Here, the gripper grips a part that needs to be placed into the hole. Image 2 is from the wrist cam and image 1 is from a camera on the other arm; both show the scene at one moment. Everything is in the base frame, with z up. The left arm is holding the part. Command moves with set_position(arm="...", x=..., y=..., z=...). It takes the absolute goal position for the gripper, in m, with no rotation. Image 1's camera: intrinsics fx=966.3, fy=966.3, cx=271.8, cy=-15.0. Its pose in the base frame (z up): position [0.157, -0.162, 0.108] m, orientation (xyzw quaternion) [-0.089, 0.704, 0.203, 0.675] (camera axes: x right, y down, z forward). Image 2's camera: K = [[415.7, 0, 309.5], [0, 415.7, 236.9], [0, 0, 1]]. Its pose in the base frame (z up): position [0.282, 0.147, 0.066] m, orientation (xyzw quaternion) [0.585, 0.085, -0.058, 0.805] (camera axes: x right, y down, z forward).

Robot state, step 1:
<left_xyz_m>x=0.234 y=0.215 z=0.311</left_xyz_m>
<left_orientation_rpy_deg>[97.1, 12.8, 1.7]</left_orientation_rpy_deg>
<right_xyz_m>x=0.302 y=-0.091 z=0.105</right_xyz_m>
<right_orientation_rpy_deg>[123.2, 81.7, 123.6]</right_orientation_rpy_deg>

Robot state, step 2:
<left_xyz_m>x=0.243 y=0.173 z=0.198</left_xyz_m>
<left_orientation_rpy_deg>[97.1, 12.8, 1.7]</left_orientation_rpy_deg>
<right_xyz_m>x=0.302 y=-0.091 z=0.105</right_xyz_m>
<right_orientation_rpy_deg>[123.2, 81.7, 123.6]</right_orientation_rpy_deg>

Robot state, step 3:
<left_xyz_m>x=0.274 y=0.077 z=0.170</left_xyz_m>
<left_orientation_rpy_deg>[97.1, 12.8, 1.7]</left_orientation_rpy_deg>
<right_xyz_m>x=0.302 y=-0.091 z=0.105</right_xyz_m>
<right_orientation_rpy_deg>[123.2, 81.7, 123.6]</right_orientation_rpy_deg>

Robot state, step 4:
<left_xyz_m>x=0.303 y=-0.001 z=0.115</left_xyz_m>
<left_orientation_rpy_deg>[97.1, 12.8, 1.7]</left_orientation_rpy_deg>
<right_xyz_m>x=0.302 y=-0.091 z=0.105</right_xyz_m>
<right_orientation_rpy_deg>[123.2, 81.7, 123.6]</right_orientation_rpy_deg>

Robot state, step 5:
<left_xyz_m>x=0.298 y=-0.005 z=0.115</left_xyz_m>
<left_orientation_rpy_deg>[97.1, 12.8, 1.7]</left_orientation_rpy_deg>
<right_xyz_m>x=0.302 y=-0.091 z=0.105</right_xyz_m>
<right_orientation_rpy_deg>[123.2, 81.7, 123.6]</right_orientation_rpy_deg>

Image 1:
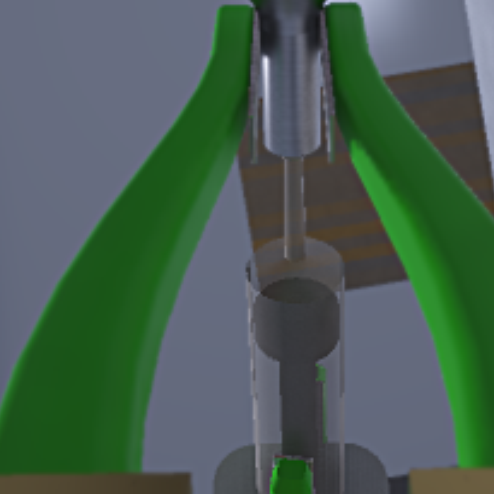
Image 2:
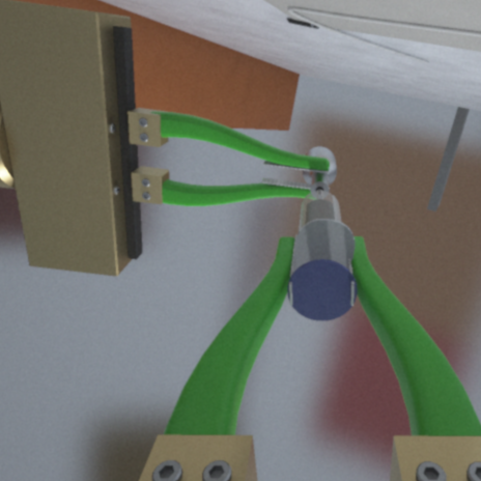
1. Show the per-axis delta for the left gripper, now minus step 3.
x=0.024 y=-0.082 z=-0.055

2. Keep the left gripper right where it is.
set_position(arm="left", x=0.298, y=-0.005, z=0.115)
